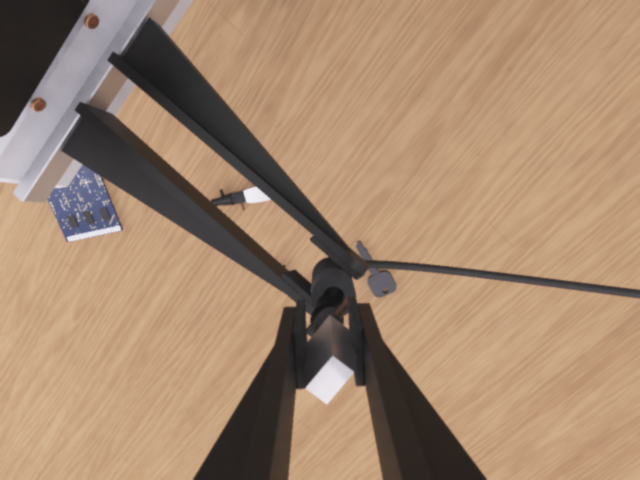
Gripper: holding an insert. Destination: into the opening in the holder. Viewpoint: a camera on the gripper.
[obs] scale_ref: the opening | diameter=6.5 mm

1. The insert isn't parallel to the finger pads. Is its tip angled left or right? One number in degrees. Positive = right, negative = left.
0
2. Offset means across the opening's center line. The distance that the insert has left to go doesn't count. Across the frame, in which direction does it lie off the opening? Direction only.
left
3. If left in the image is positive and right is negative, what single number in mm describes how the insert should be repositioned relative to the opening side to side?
-2.3 mm
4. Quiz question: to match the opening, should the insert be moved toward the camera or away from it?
Toward it
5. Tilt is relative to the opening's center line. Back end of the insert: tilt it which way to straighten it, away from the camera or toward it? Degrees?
Away from the camera, 3°
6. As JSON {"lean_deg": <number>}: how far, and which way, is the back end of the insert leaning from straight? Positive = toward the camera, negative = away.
{"lean_deg": 3}
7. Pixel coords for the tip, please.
[326, 303]
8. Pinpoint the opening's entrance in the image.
[333, 297]
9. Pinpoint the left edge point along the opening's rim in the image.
[322, 297]
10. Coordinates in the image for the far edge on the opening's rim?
[334, 307]
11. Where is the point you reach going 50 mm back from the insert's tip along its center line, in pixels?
[329, 379]
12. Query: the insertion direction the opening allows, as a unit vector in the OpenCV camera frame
[0.00, -0.21, 0.98]
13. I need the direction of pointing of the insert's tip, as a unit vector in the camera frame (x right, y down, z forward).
[0.00, -0.16, 0.99]
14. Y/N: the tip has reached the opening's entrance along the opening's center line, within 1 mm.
yes
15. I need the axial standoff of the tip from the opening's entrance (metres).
0.0003 m
